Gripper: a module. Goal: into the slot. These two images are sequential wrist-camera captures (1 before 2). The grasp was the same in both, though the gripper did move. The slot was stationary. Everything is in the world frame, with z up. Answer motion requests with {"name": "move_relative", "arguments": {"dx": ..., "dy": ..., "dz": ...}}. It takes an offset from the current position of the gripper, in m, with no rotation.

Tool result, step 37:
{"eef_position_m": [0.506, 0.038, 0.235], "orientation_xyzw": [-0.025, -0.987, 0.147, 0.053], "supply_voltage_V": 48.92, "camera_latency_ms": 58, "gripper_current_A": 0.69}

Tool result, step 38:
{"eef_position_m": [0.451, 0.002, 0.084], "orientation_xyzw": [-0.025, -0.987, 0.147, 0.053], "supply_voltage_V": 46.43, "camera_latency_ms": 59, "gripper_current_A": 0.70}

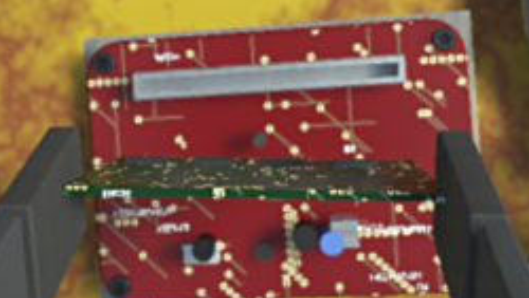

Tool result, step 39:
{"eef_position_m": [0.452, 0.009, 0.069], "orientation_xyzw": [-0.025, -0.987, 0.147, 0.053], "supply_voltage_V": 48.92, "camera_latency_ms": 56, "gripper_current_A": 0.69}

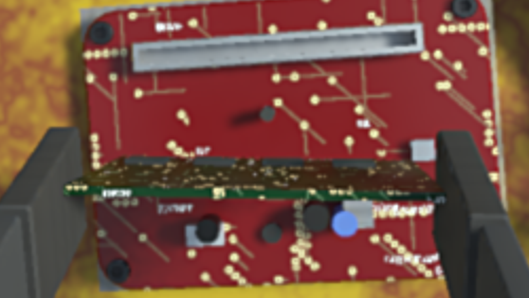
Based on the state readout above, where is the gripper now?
[0.452, 0.009, 0.069]
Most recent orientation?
[-0.025, -0.987, 0.147, 0.053]
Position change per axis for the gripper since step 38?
[0.001, 0.007, -0.015]
